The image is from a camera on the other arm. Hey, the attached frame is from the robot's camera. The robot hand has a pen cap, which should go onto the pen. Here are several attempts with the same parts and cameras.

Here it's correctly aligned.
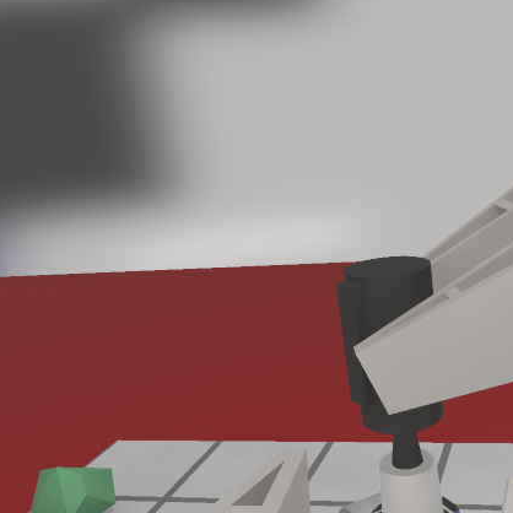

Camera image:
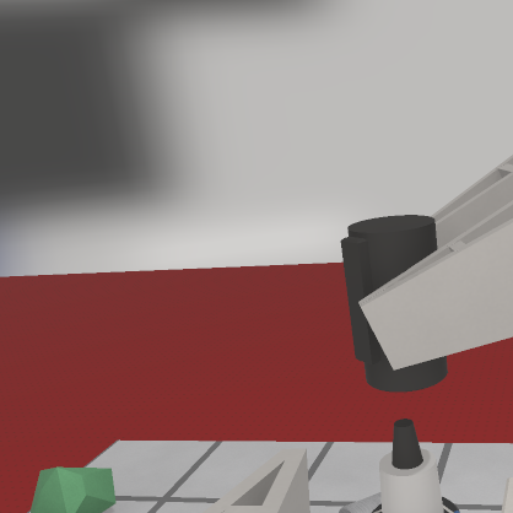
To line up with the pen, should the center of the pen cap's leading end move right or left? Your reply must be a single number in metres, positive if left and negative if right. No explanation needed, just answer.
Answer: 0.002

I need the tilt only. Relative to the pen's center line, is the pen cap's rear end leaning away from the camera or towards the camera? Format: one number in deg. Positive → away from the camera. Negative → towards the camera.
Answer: -0.7

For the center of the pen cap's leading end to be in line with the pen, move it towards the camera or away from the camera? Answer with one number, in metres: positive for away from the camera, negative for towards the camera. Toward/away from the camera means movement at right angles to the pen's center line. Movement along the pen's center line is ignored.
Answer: -0.003
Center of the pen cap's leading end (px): [407, 375]
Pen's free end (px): [403, 422]

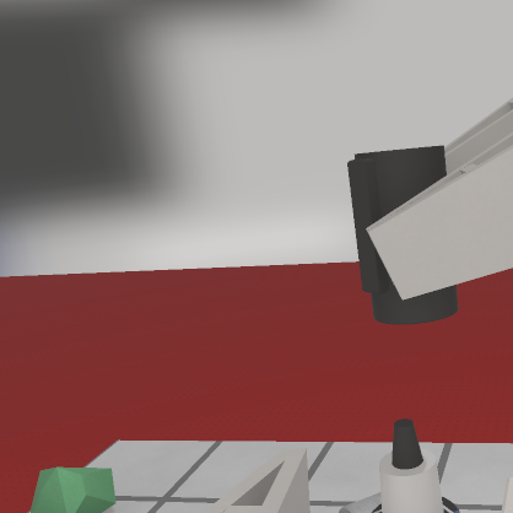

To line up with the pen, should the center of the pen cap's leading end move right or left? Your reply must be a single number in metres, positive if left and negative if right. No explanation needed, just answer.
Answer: 0.005

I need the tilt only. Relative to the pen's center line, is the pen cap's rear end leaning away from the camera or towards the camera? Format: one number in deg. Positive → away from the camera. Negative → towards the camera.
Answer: 3.6

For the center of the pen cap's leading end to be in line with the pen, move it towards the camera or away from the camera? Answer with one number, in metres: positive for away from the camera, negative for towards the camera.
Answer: -0.001
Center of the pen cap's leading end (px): [416, 313]
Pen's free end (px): [403, 422]

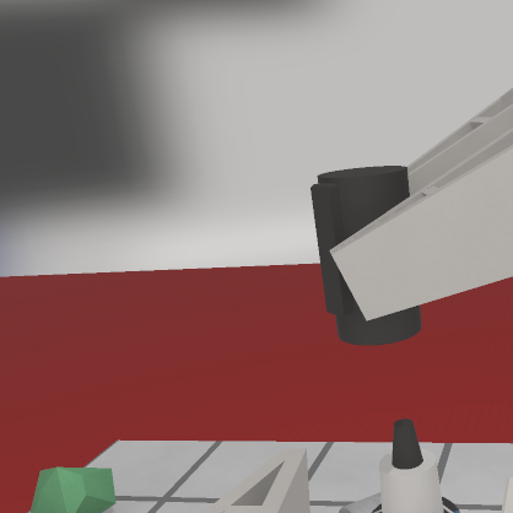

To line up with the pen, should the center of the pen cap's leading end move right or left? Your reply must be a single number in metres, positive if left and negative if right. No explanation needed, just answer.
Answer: -0.003

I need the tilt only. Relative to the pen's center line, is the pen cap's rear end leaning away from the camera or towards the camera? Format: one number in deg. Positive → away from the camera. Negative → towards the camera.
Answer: 0.0

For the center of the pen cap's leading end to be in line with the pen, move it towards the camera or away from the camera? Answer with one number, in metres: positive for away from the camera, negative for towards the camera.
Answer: -0.002
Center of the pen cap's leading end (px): [380, 331]
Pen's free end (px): [403, 422]

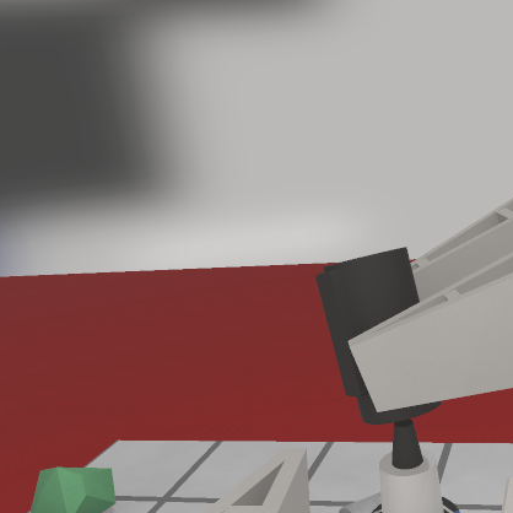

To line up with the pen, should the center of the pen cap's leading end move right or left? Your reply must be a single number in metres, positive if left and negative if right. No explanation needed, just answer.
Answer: 0.000

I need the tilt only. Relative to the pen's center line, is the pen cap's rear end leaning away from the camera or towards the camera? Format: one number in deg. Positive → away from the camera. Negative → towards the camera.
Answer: 10.8

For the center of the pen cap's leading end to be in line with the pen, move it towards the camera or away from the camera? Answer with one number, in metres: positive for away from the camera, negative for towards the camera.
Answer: 0.002
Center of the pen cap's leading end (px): [402, 410]
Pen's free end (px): [403, 422]

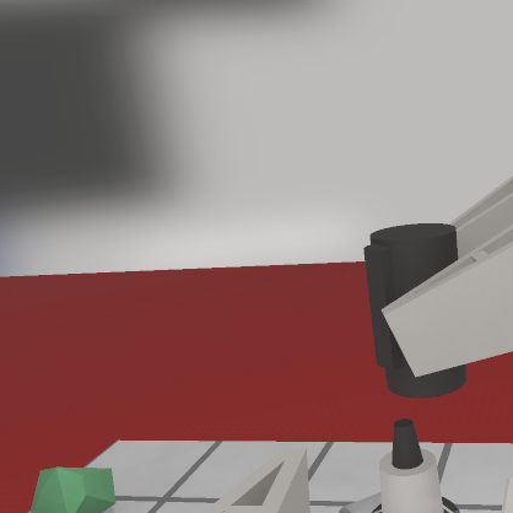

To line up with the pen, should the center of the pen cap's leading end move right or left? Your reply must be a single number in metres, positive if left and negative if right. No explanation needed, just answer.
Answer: 0.006

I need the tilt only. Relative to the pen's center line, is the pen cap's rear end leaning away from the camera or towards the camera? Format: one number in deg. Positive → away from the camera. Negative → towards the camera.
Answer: 0.0

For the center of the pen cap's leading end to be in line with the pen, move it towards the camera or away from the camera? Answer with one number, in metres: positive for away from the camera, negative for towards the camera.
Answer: -0.004
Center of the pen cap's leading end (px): [426, 381]
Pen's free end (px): [403, 422]

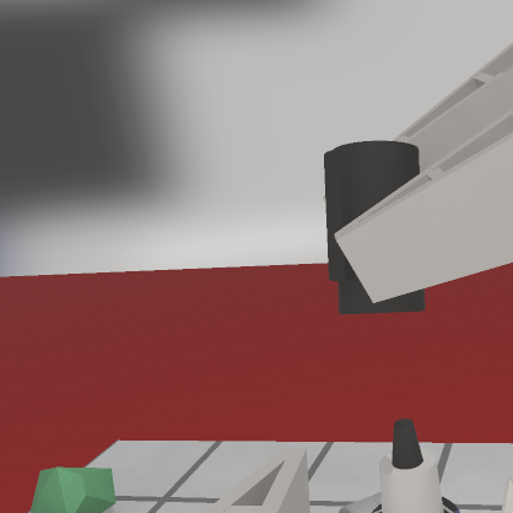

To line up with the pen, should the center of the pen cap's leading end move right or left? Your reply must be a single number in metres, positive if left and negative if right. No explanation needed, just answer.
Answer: -0.002

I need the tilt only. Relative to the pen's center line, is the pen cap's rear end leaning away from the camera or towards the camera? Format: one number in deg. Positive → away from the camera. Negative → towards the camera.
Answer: 16.7

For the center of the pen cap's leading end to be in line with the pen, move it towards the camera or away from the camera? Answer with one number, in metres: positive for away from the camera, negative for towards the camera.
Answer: 0.000
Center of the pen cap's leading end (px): [382, 312]
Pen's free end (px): [403, 422]

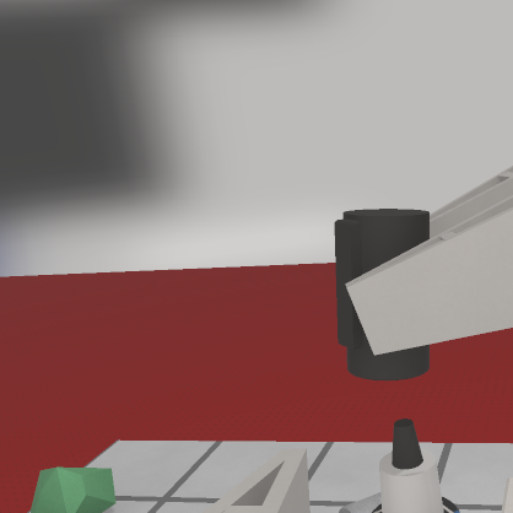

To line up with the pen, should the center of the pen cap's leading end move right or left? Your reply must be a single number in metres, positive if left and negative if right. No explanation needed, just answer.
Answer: -0.002

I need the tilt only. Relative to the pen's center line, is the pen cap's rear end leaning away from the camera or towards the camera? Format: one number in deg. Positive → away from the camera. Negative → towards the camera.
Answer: 4.0

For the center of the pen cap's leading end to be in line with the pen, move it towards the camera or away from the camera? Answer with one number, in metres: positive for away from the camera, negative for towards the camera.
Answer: -0.003
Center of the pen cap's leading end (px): [388, 368]
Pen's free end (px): [403, 422]
